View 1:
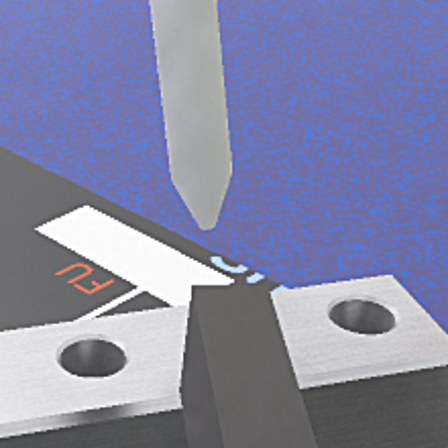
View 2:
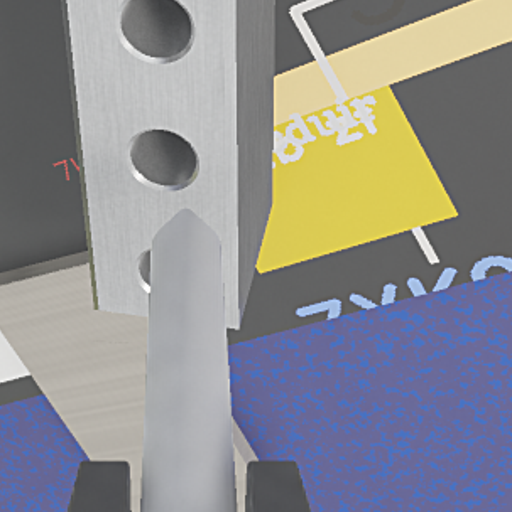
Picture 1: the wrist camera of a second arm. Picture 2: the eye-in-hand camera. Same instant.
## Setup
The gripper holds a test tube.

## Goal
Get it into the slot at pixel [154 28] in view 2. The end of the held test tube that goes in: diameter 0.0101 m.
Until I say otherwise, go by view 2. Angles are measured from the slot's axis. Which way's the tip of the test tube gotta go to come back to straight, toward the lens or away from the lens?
Toward

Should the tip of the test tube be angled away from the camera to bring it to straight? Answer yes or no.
no

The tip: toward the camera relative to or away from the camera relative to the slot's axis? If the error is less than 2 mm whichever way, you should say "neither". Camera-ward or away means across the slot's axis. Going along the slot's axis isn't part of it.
Away

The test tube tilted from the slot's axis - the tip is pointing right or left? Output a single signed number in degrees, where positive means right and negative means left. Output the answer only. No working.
-10

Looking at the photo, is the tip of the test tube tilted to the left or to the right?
To the left.

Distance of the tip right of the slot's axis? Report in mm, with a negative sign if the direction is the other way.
+15.8

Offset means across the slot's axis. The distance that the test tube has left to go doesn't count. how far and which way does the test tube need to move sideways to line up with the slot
15.8 mm left

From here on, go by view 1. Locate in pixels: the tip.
x=207, y=227

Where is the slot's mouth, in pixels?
x=92, y=355

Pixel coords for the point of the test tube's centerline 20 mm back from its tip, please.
x=194, y=109

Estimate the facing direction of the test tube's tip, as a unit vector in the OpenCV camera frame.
[0.18, 0.88, 0.43]

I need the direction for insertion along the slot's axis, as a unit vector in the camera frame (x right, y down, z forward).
[0.03, 0.79, 0.62]

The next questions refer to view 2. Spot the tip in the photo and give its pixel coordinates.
x=185, y=215

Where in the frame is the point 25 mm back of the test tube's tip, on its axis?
x=186, y=317

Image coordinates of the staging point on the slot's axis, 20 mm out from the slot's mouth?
x=119, y=95

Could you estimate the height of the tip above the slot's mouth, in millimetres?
17.3

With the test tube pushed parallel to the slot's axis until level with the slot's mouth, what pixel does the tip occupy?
x=209, y=151

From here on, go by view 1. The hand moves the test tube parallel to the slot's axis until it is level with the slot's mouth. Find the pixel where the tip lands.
x=200, y=311

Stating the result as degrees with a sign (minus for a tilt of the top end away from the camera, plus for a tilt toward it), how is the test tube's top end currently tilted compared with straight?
-11°

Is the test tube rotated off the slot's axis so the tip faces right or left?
Right

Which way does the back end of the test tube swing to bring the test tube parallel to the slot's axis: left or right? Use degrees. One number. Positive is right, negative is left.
+10

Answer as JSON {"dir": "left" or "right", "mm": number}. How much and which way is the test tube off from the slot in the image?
{"dir": "right", "mm": 18.4}
